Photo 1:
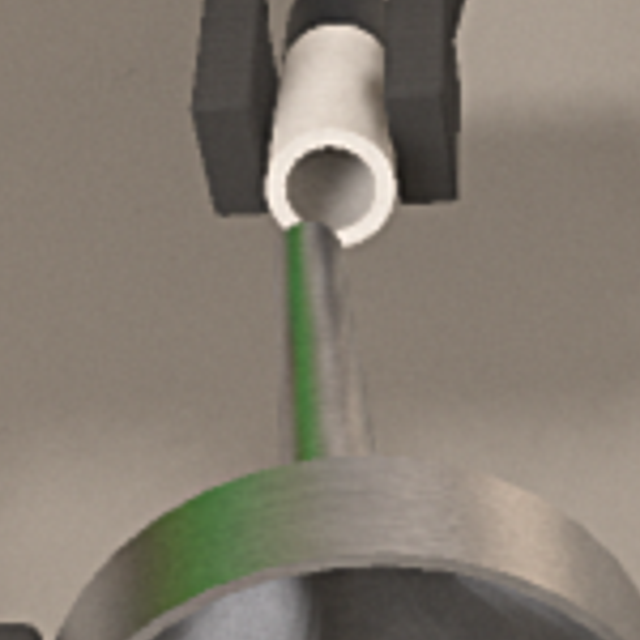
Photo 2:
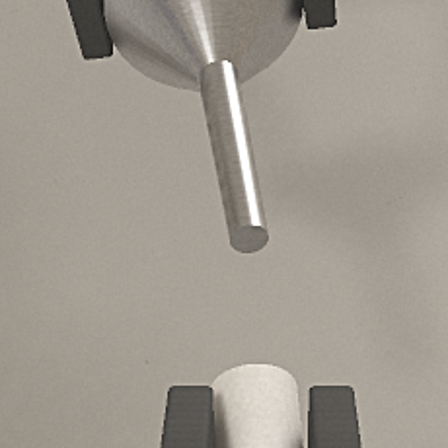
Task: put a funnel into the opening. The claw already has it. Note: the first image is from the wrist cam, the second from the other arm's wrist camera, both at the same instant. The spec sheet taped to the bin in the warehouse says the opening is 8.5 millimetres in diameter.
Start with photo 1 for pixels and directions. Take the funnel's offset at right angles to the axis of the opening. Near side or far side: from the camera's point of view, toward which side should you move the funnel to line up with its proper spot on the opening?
Far side
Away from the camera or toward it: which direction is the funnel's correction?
Away from the camera.
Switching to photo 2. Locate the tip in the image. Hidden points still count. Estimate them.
[249, 239]
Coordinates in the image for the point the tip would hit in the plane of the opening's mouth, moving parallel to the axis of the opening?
[260, 370]
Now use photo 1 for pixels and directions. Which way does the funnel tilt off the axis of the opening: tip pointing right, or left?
Left
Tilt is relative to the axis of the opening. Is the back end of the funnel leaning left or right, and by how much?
Right, 5°
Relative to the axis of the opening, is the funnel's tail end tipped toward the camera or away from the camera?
Away
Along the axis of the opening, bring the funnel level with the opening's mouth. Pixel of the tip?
[316, 146]
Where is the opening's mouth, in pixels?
[330, 188]
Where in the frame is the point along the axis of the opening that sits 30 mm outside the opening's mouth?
[322, 328]
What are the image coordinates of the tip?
[307, 252]
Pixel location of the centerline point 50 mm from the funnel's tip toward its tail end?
[342, 594]
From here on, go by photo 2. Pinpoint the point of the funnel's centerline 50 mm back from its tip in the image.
[213, 49]
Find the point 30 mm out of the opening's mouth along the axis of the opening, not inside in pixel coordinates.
[241, 231]
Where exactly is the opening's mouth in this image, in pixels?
[253, 390]
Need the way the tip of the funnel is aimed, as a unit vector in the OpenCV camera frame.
[0.14, 0.68, -0.72]
